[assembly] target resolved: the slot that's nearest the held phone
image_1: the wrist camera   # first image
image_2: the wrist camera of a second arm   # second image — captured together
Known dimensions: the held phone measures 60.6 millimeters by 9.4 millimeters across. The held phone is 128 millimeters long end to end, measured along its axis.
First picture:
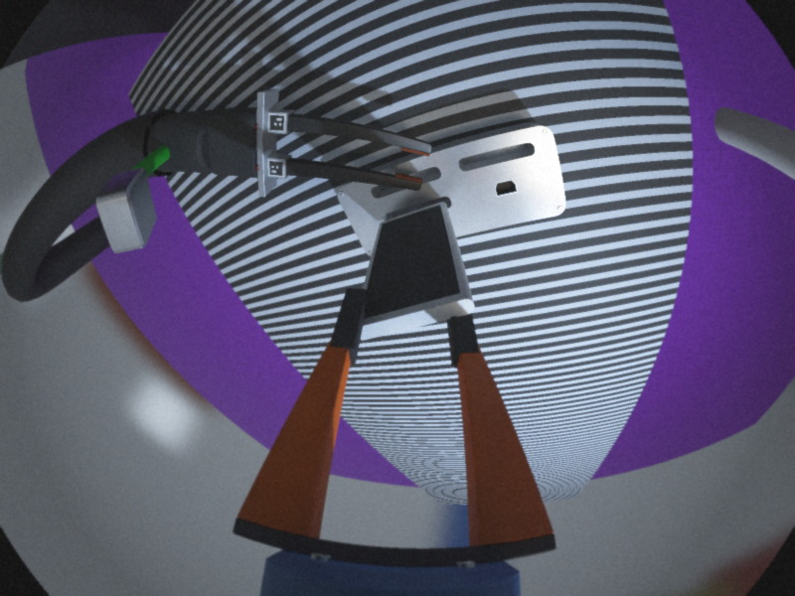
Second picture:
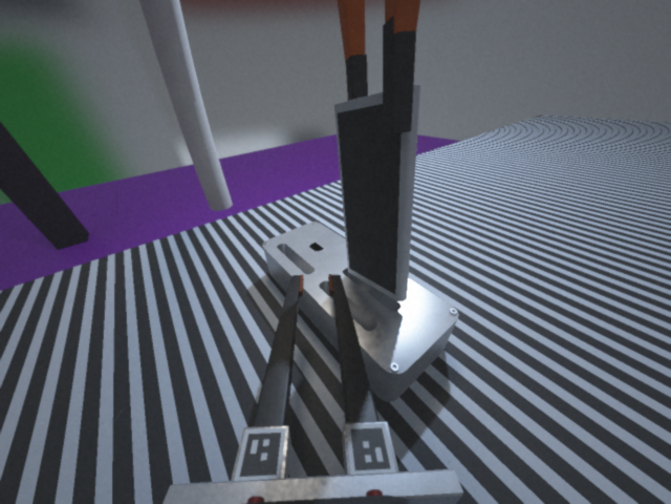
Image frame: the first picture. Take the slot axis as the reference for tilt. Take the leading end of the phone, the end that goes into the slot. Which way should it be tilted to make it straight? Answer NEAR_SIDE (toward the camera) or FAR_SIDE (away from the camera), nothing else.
NEAR_SIDE
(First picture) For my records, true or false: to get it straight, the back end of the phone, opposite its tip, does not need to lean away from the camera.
False
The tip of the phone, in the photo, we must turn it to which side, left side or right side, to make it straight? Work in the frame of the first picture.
right
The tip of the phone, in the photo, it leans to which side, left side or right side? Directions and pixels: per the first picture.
left
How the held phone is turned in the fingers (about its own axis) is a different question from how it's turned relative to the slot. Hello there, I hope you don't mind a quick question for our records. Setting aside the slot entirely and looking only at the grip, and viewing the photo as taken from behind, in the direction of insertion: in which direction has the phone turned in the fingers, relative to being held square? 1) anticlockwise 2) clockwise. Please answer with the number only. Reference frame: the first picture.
1
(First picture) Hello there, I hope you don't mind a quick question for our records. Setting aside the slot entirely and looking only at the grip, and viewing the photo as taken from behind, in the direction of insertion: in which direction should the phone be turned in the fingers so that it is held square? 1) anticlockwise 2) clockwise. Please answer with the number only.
2
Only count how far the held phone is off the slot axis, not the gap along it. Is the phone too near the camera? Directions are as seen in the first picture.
No
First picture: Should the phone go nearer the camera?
Yes
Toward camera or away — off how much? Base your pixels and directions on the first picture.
3.9 mm away from the camera.
